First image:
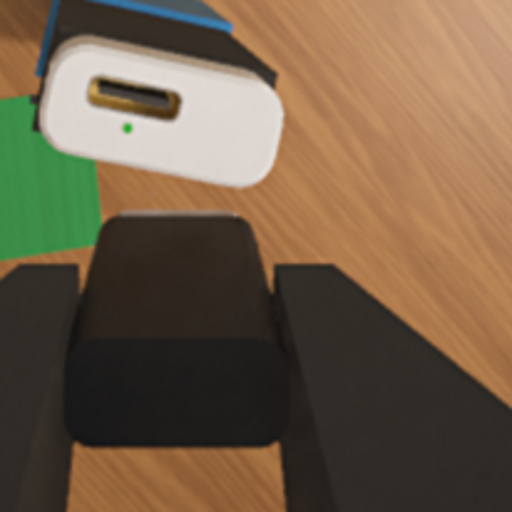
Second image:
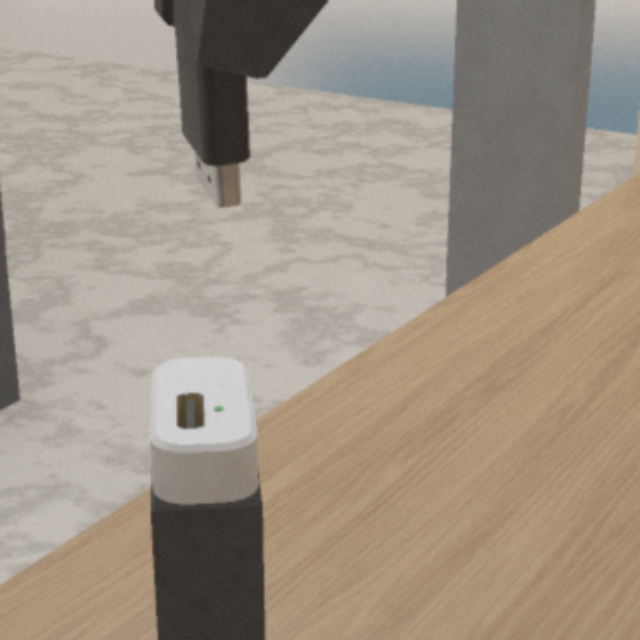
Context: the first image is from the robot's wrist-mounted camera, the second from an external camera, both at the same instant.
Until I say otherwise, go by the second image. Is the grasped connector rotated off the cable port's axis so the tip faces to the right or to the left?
Right
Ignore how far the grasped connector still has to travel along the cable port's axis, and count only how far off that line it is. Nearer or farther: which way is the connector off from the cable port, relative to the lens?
Farther
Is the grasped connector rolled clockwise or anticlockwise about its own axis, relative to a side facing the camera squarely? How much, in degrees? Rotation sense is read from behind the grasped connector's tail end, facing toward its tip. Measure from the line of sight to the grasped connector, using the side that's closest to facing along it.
Anticlockwise, 14°
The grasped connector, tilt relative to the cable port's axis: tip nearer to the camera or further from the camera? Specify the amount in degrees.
Further, 7°
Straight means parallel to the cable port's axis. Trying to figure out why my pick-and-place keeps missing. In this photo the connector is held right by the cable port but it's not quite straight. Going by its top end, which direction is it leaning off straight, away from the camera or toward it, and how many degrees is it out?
Toward the camera, 7°
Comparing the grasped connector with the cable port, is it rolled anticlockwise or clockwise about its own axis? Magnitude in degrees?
Anticlockwise, 13°
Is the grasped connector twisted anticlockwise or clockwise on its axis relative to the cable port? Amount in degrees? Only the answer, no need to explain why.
Anticlockwise, 13°
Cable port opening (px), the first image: (134, 98)
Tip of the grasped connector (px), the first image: (176, 228)
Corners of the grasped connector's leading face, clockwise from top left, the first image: (114, 209), (238, 209), (239, 248), (113, 248)
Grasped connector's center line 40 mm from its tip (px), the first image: (176, 375)
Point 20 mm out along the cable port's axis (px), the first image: (143, 126)
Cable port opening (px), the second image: (190, 410)
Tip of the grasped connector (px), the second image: (218, 190)
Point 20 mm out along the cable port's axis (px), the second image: (186, 316)
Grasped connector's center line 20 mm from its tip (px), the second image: (212, 88)
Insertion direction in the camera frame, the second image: [-0.03, 0.91, 0.41]
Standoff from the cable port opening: 44 mm
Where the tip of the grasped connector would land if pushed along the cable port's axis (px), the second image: (224, 400)
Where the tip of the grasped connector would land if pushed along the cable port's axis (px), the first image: (148, 139)
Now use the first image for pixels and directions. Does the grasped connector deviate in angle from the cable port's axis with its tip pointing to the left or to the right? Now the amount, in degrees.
Right, 7°
